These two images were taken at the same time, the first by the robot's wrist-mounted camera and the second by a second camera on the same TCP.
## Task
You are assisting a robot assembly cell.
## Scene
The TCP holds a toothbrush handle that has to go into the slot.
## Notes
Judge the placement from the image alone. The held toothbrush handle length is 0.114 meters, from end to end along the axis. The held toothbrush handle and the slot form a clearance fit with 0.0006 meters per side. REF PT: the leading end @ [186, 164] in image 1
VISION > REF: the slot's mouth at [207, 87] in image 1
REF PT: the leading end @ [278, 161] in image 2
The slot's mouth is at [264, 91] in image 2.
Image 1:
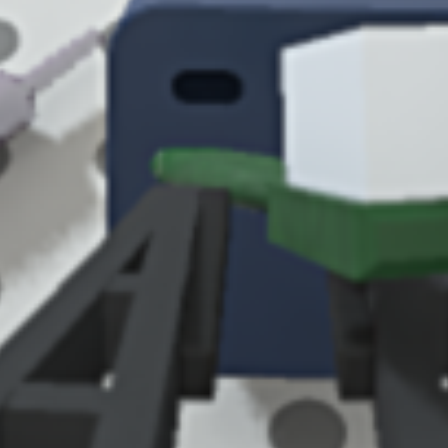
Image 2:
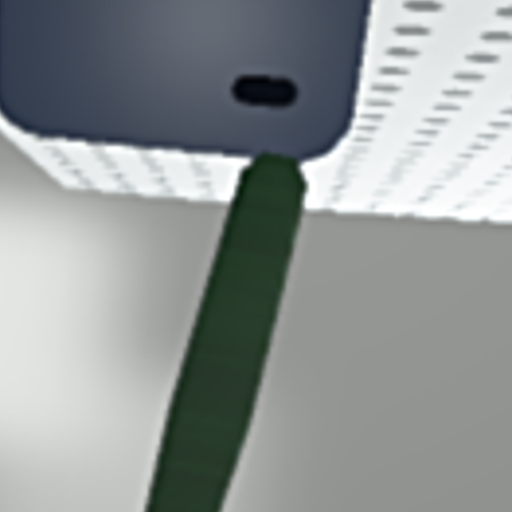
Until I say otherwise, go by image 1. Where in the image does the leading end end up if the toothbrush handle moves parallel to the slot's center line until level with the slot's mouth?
[199, 101]
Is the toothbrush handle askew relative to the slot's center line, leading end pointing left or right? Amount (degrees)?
7 deg left
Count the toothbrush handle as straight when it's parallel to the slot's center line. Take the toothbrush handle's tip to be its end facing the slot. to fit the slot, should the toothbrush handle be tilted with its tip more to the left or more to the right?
right
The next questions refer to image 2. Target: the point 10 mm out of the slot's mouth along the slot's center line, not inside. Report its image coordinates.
[266, 117]
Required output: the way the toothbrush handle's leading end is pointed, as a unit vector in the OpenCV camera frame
[0.21, -0.57, 0.79]
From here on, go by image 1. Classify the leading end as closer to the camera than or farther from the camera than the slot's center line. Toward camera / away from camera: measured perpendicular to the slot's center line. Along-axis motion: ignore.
farther
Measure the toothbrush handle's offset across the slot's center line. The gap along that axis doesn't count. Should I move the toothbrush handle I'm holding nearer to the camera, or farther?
I should move it nearer.
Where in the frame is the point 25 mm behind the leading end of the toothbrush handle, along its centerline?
[213, 172]
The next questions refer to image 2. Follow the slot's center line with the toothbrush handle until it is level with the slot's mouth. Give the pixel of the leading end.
[273, 79]
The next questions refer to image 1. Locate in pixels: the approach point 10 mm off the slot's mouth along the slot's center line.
[203, 106]
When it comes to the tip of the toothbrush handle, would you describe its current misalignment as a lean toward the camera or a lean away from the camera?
Away
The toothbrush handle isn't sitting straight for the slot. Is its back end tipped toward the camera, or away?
Toward
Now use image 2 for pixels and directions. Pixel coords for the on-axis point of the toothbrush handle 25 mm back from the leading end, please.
[242, 295]
